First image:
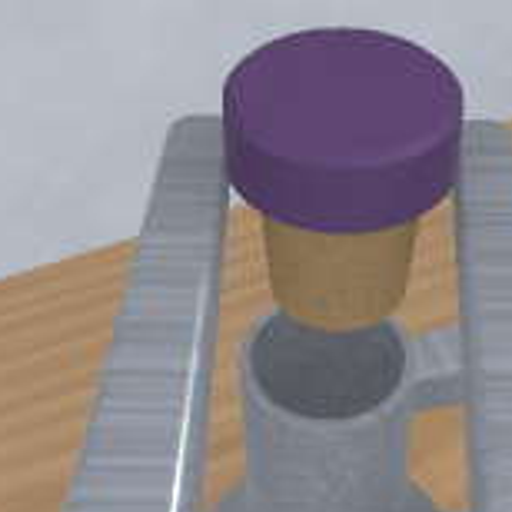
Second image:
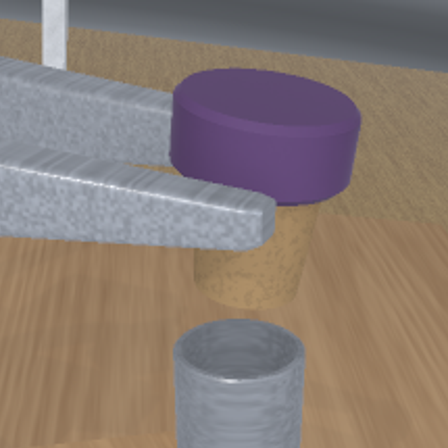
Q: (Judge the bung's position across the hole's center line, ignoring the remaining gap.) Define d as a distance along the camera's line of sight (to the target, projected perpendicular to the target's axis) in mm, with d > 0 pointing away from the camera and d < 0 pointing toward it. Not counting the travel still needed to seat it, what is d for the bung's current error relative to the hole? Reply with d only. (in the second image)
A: -1.5

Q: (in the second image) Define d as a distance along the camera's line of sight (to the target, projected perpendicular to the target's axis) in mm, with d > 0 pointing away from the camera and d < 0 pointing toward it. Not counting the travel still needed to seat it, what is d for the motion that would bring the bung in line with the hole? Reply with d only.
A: 1.5

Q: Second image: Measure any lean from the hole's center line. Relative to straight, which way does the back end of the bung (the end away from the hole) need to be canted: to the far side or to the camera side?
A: Far side

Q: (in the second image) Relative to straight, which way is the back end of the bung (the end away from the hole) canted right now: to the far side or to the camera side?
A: Camera side

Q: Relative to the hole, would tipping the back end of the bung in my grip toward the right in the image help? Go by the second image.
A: No

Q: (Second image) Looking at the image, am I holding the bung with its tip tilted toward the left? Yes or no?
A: Yes

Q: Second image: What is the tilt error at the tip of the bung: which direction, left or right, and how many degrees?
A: Left, 6°

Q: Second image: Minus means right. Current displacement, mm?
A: -0.8 mm

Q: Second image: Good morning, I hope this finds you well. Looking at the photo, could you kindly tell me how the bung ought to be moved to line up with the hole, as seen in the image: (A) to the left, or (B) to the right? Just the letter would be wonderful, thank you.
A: A
